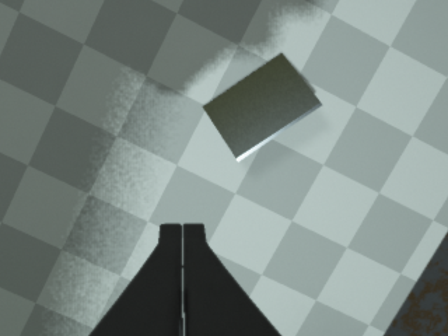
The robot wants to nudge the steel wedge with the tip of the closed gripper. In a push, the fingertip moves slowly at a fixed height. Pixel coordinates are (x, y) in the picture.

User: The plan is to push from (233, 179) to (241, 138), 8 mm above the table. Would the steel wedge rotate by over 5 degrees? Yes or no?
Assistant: Yes
